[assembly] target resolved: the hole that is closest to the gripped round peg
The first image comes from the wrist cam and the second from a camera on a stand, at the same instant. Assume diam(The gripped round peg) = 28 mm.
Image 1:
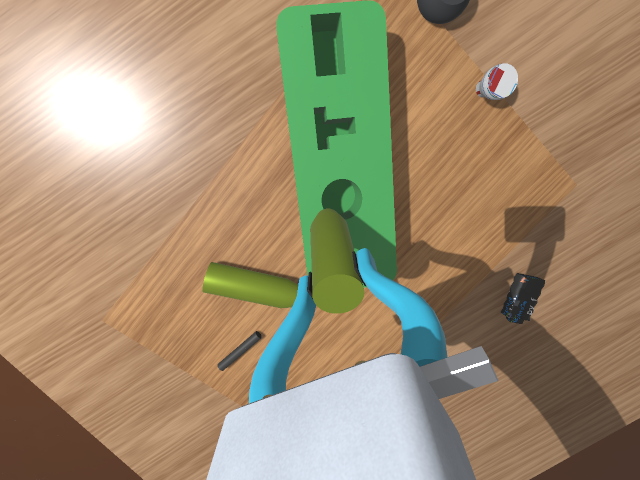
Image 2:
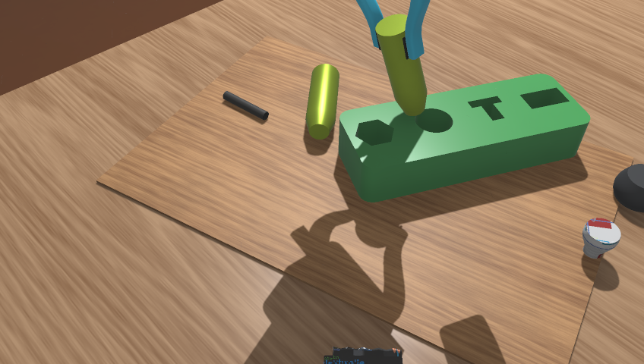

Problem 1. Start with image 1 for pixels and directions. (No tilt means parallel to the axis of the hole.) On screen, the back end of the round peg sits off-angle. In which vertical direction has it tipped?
Down
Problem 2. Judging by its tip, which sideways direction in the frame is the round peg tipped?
Right
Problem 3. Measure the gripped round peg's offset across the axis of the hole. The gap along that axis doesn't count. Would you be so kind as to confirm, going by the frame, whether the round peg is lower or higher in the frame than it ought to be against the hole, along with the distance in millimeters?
Lower, 14.3 mm
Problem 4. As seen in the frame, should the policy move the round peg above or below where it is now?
Above
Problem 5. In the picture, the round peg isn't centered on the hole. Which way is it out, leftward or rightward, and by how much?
Leftward, 12.0 mm
